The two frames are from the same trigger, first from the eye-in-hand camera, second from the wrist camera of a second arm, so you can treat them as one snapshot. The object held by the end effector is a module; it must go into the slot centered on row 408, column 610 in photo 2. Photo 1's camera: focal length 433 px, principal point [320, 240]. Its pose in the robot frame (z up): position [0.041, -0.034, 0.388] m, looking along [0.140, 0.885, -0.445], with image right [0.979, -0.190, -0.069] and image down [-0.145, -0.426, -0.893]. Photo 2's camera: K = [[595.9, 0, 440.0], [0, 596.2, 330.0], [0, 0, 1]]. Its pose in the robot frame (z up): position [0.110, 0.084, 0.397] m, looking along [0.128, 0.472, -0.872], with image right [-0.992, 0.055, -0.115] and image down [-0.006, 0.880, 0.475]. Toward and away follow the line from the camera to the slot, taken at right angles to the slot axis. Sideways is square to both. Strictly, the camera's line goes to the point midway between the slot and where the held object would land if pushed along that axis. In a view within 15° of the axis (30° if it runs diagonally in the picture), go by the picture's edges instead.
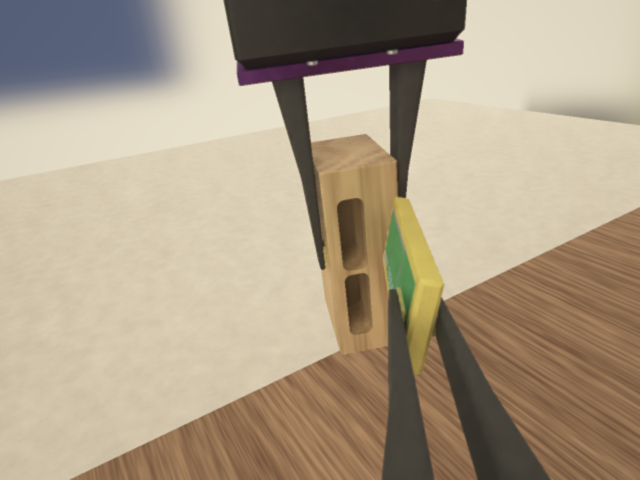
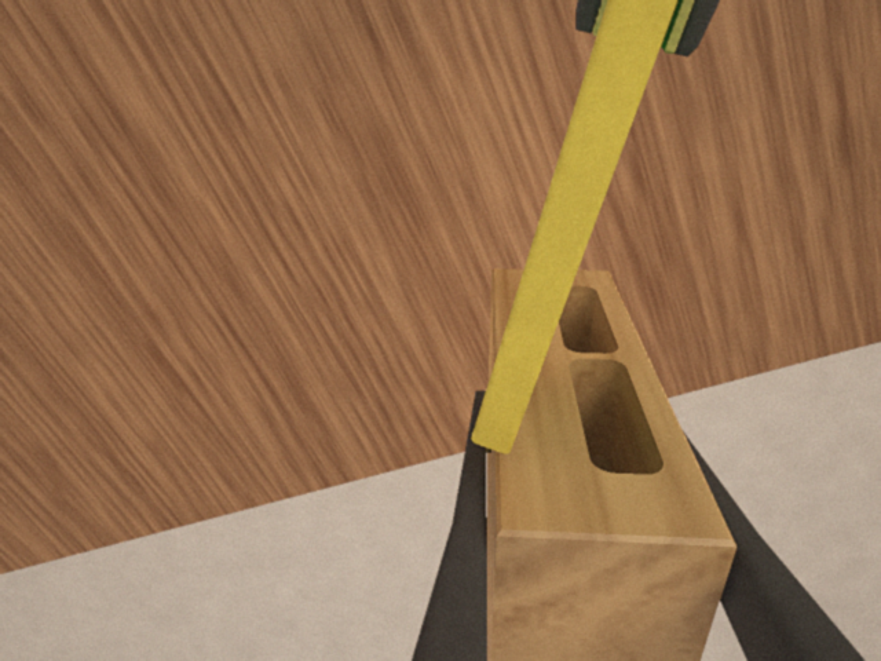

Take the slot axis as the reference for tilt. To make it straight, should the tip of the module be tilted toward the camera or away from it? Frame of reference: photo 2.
The tip should be tilted 3.8° toward the camera.

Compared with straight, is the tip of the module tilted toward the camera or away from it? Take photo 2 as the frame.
The tip is tilted 3.8° away from the camera.

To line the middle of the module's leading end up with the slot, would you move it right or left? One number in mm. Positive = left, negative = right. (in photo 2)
-21.8

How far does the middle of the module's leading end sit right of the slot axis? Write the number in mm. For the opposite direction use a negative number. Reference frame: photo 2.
-21.8

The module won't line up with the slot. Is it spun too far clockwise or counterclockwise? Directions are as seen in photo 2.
It's spun 13.5° too far clockwise.

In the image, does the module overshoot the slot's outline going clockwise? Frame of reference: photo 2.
Yes.

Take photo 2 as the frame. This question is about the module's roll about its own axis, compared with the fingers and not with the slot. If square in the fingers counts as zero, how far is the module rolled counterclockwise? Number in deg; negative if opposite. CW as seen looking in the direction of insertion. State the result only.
-7.2
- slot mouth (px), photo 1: [352, 235]
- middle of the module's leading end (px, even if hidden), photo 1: [395, 229]
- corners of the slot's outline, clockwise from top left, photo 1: [336, 201], [363, 196], [368, 267], [343, 272]
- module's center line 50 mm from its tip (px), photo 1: [406, 271]
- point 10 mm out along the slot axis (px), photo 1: [357, 244]
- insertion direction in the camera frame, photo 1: [-0.15, -0.43, 0.89]
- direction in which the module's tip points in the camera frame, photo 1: [0.07, -0.37, 0.93]
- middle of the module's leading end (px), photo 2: [507, 398]
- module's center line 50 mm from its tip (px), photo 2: [582, 178]
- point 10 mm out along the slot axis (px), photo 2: [616, 368]
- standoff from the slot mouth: 1.9 mm
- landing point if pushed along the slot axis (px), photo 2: [507, 406]
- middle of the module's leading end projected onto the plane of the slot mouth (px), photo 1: [394, 228]

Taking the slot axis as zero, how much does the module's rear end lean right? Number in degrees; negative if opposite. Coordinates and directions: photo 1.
-8.5

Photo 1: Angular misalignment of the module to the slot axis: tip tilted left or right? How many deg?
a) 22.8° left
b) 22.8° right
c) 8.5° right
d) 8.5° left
c

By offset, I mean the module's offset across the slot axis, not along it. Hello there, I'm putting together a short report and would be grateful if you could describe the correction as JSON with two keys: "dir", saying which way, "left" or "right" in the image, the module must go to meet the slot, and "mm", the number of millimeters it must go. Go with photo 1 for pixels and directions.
{"dir": "left", "mm": 20.3}
